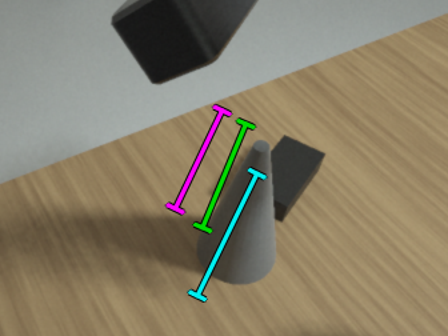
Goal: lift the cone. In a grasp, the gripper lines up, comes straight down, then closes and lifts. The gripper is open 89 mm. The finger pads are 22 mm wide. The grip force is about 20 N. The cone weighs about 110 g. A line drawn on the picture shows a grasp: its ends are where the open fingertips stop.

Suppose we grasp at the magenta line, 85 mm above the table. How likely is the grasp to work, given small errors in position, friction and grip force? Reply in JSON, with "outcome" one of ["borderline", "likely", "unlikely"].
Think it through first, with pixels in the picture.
Open fingertips: [175, 208] and [222, 110]
Way in: clear.
Between the pads: nothing. They close 14 mm to the side of it.
Answer: {"outcome": "unlikely"}
